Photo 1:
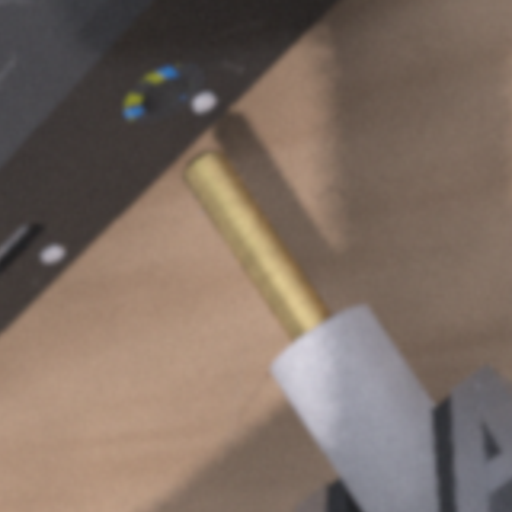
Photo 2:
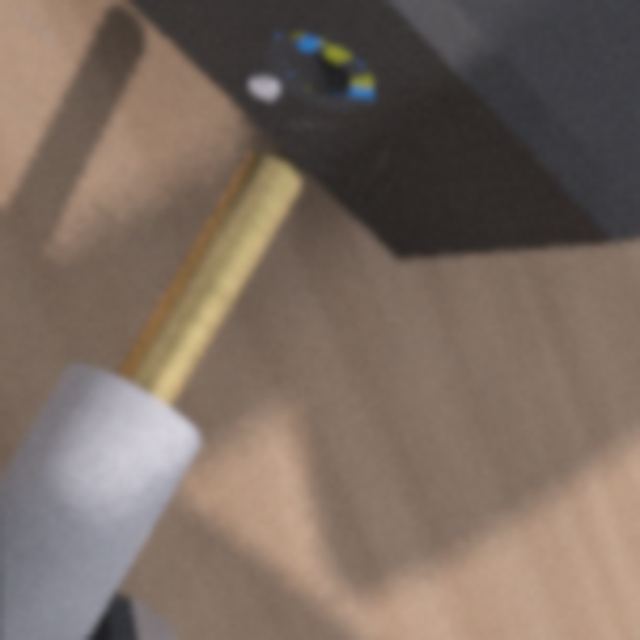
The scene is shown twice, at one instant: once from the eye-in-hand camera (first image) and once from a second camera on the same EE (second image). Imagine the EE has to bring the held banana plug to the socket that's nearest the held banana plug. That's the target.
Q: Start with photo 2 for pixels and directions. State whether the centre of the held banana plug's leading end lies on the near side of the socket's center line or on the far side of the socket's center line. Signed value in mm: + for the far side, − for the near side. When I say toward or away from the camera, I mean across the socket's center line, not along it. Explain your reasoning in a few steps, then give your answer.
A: Photo 2: tip at [279, 163], socket at [318, 73]
Photo 1: tip at [199, 160], socket at [164, 93]
Let g be the gap along the axis, d the offset away from photo 2's camera, and s the offset to the right in photo 2
s ≈ 0.4 mm
In photo 2 it looks 6.0 mm out along the axis: 0.86 g + 0.5 d = 6.0
In photo 1 it looks -0.3 mm across the axis (right is positive): 0.89 d + 0.45 s = -0.3
Solving: g = 7.3 mm, d = -0.5 mm
Answer: -0.5

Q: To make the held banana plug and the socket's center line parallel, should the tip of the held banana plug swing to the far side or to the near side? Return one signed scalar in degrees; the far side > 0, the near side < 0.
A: 6

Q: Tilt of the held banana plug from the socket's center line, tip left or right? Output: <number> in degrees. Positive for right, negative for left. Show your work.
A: Tip at [279, 163]
30 mm back along its center line: [34, 572]
If it were straight, that would be at [64, 581]
The difference has a component of 30.9 px left
At about 16.88 px/mm, that's 30.9 / 16.88 = 1.8 mm
Its tail end leans asin(1.8 / 30) = 3° that way, so its tip points right
Answer: 3
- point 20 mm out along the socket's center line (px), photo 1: [278, 287]
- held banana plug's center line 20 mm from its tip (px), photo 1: [332, 358]
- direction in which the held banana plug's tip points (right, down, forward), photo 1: [-0.55, -0.82, 0.13]
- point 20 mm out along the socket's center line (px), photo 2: [184, 334]
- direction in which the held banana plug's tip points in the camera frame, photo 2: [0.51, -0.85, 0.14]
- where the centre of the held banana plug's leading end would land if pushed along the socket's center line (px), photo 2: [326, 71]
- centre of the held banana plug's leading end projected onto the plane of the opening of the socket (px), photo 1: [159, 92]

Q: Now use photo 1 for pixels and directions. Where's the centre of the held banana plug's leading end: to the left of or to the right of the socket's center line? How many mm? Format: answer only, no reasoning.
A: 0.3 mm left
